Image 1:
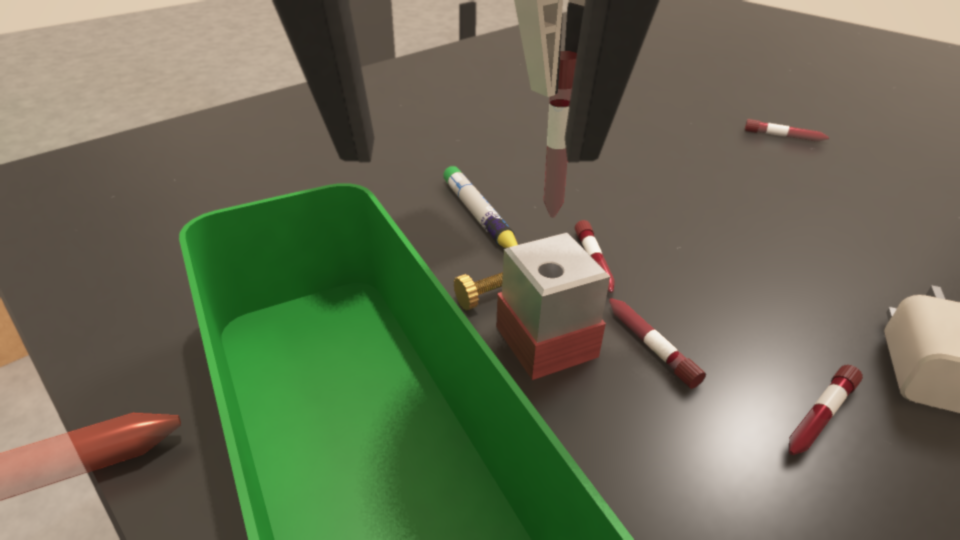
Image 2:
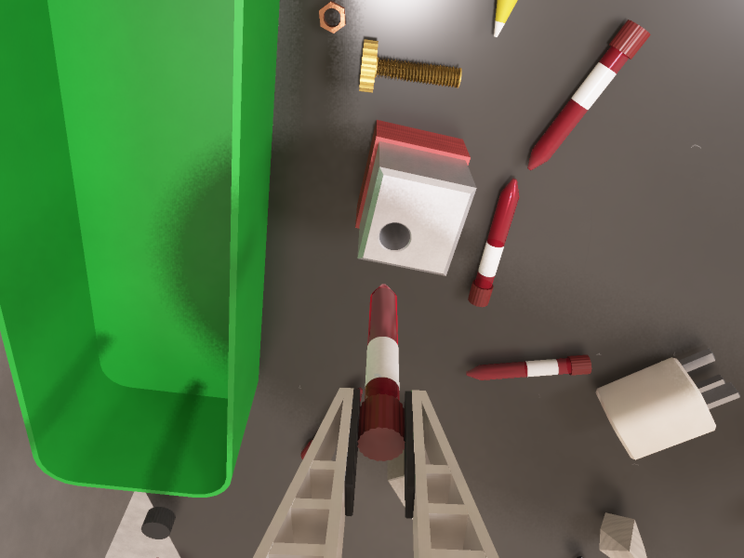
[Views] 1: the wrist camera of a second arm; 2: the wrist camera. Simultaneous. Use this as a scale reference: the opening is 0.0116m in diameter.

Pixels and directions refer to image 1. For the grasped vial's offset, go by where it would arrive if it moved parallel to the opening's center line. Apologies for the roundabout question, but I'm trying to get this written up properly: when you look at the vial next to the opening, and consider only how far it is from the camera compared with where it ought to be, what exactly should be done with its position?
Move it farther from the camera

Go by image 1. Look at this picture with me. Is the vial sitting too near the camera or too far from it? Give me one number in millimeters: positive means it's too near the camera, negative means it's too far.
+4 mm

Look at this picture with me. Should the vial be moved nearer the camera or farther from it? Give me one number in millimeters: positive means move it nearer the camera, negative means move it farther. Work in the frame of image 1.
-4 mm

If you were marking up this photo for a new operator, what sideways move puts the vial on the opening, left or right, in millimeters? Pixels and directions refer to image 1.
Right, 2 mm

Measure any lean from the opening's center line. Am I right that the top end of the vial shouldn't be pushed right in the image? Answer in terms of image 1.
No
